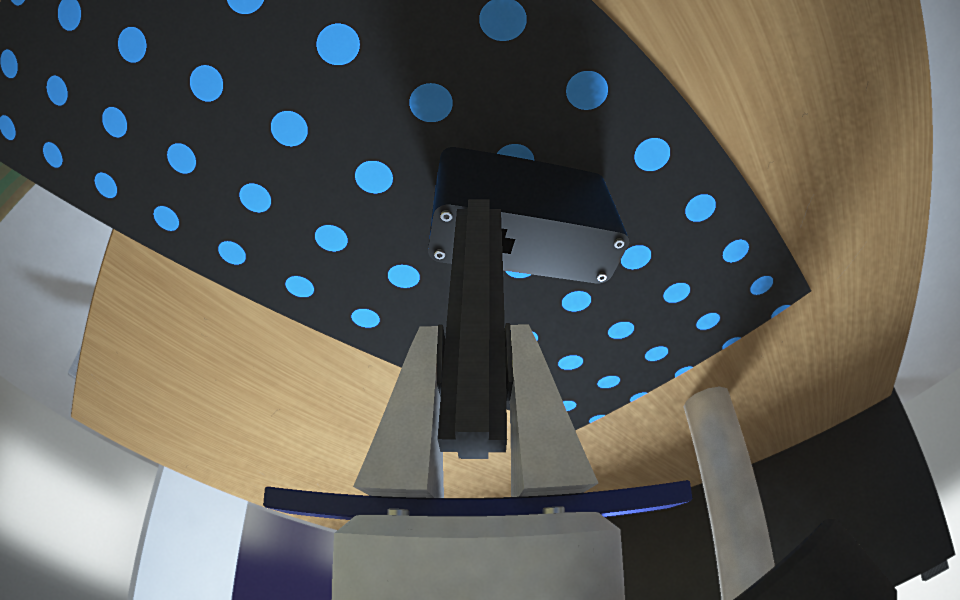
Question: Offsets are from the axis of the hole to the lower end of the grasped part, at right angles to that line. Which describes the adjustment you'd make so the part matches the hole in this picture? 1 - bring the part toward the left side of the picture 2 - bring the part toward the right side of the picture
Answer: 2
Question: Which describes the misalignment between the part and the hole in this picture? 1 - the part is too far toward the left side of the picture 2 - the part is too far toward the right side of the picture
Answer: 1
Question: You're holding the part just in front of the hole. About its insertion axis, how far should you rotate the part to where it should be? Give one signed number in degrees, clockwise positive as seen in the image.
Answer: +12°
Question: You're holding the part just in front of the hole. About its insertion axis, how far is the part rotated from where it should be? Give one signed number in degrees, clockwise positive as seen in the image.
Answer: -12°
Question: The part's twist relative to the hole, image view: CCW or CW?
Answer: CCW
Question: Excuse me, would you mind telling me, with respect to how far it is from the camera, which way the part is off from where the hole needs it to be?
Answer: Too near the camera
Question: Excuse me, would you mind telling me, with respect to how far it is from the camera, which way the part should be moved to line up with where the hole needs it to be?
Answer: Farther from the camera
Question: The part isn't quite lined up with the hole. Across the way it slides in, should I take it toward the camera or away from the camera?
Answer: away
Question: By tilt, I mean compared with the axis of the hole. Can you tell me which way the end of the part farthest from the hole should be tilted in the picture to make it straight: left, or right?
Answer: Right
